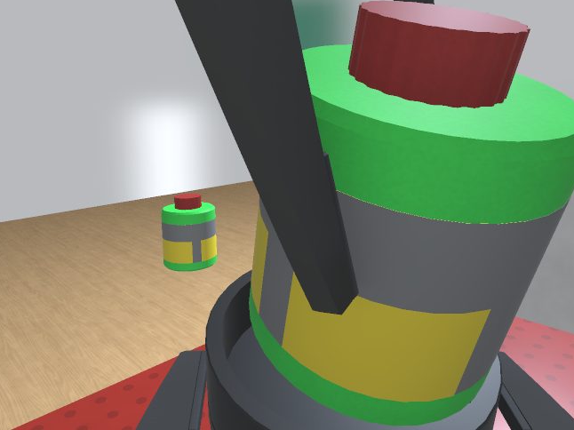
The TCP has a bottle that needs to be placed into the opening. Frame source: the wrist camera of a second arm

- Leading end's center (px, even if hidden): (362, 316)
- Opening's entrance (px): (345, 326)
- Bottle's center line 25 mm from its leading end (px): (383, 235)
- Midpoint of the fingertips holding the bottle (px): (402, 223)
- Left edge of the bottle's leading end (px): (259, 291)
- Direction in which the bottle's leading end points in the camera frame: [-0.09, 0.89, 0.44]
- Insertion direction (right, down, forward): [0.00, 0.95, 0.31]
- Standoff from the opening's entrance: 4.5 mm
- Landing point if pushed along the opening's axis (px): (361, 331)
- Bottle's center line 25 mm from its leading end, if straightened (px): (370, 226)
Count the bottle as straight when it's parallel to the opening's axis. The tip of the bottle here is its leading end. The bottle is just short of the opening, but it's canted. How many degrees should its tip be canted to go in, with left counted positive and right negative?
-7°
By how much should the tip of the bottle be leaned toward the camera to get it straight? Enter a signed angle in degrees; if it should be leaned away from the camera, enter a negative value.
7°
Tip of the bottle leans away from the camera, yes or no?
Yes
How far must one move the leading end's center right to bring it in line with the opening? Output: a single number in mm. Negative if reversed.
-3.9
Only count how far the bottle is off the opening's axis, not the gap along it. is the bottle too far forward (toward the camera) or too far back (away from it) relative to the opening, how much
too far forward, 1.1 mm
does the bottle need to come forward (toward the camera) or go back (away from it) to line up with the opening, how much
back, 1.1 mm
